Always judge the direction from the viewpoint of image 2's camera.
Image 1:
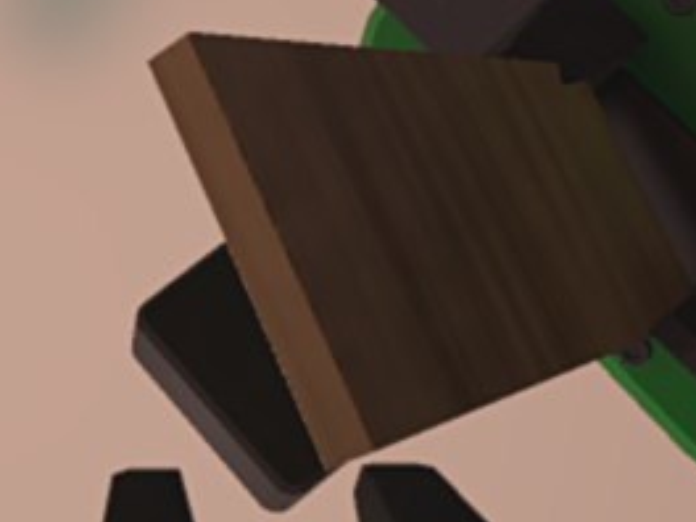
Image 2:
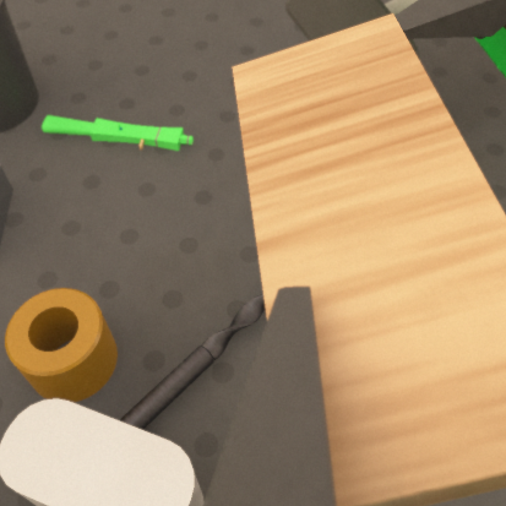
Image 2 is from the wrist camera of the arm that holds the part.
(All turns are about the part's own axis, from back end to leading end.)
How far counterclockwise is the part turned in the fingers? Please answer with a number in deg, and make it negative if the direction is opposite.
16.1
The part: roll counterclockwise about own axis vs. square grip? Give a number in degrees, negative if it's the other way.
16.1
